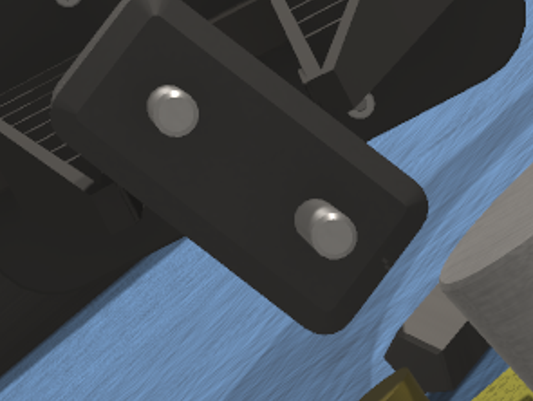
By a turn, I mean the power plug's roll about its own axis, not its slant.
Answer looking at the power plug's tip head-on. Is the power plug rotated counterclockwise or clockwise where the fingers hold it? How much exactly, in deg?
24.7° counterclockwise

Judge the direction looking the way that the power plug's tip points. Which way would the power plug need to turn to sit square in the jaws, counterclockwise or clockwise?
Counterclockwise
